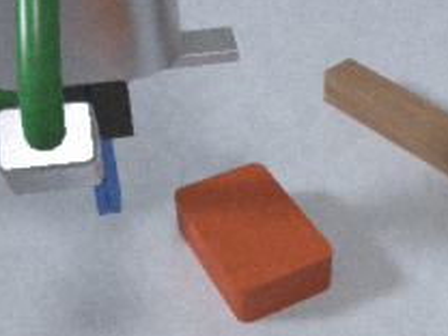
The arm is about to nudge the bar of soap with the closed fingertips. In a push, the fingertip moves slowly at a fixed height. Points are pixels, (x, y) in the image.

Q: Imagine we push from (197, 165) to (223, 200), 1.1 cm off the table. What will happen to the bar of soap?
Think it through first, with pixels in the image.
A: In the image, it goes mostly down.
The center of mass is at (251, 237).
The push's line passes through the center of mass.
Pushing down, through the center of mass, slides it with almost no turn.
Answer: It slides along with almost no turn.
